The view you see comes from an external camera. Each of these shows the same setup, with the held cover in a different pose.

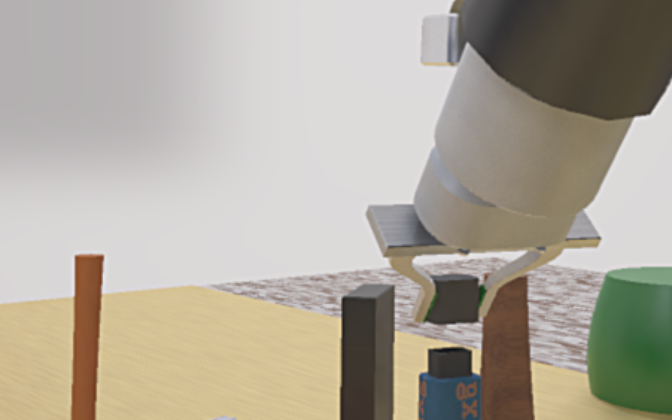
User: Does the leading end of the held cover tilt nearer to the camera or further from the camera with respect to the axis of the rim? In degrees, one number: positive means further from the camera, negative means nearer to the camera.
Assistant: 0

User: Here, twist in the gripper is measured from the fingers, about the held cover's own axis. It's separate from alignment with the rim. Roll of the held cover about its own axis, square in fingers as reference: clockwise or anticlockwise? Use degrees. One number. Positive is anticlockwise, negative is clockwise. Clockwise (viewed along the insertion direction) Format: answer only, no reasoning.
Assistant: 0

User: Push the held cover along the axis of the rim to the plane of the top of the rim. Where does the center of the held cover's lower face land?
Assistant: (450, 349)

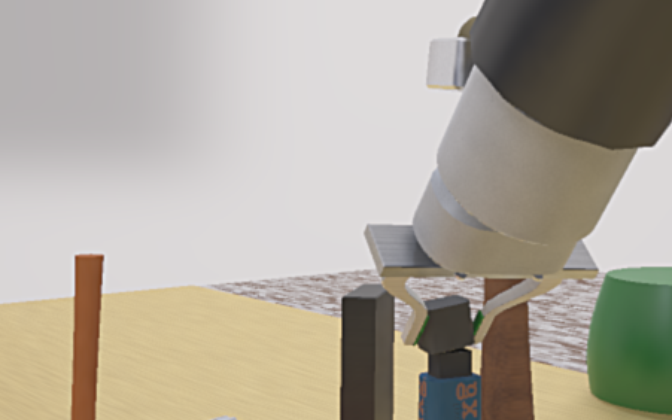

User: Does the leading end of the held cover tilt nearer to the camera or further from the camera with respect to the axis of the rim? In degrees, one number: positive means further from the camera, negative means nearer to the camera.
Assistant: 4

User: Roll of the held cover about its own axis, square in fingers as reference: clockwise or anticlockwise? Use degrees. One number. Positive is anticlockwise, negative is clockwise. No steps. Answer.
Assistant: -5

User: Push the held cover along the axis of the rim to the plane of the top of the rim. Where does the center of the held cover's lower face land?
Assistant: (446, 350)
